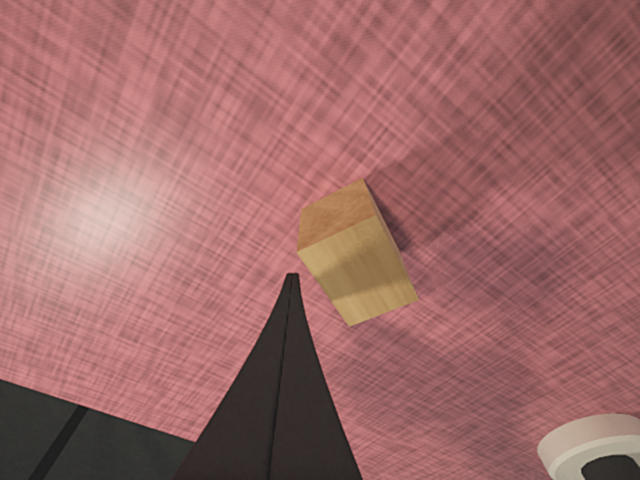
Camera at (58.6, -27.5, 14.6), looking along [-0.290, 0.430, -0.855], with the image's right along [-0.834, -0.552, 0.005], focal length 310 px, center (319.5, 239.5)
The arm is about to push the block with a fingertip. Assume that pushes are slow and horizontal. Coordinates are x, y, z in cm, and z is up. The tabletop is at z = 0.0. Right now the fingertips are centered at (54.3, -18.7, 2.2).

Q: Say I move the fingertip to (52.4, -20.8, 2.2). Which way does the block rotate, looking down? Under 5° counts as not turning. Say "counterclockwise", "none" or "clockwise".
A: counterclockwise

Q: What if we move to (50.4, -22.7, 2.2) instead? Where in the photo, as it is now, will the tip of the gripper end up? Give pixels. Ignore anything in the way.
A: (403, 257)

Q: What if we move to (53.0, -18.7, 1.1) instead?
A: (314, 275)
